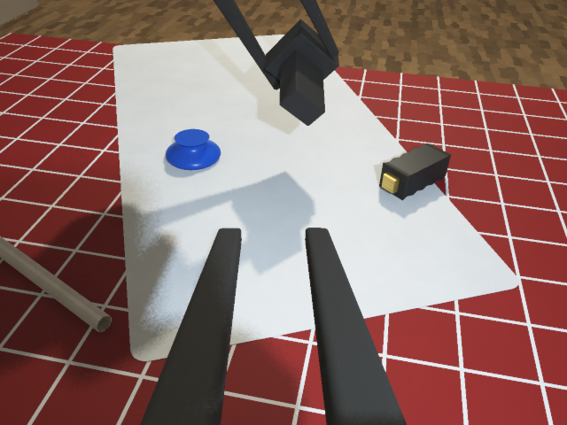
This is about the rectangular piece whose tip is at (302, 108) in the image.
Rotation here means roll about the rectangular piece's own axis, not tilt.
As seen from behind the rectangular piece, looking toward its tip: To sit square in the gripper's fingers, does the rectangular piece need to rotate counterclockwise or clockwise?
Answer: Counterclockwise
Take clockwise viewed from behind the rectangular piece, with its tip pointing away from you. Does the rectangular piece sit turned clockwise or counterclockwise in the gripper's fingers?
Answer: Clockwise
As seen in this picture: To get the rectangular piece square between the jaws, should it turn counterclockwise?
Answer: No
